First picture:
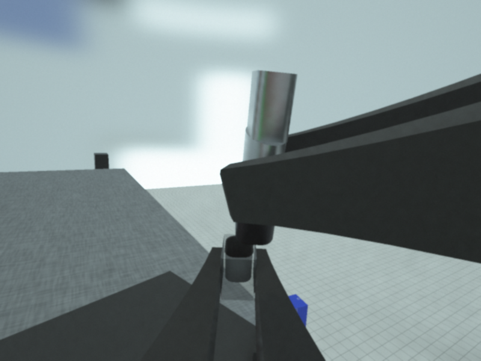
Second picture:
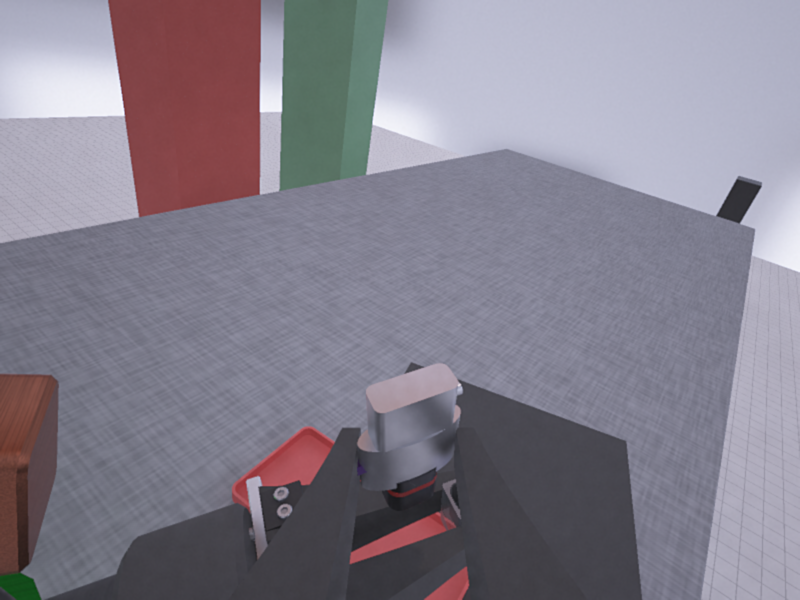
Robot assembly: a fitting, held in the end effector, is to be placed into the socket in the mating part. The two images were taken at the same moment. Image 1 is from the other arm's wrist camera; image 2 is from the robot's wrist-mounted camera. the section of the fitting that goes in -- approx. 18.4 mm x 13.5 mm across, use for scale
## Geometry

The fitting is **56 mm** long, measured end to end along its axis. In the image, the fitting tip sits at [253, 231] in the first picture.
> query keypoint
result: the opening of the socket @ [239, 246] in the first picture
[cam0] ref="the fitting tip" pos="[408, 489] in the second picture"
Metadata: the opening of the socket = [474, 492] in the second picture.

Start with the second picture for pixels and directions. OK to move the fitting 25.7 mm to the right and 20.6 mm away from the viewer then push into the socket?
No. Tilt the fitting's rear end 3° away from the viewer, pivoting on its tip. Turn it 3° clockwise, as seen from its rear end. Then make that move, and guide it straight in.
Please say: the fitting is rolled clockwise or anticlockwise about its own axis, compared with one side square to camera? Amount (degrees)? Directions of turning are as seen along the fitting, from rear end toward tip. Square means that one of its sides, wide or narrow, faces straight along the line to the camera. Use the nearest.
27° anticlockwise
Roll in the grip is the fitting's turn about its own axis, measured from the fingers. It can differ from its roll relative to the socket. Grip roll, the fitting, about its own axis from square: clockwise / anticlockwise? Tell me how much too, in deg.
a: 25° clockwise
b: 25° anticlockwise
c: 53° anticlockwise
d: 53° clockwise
b
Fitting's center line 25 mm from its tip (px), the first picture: [260, 168]
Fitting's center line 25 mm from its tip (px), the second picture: [409, 449]
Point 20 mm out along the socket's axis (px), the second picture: [478, 464]
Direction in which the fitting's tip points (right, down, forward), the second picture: [-0.02, 0.79, 0.62]
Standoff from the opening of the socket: 29.1 mm
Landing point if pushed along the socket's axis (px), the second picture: [408, 531]
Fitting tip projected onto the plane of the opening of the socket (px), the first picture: [249, 292]
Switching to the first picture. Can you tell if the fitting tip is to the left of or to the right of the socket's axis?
Right
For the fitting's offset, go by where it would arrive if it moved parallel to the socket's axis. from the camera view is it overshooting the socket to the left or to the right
to the right
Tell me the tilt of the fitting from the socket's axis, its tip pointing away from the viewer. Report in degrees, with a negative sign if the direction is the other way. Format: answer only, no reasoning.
0
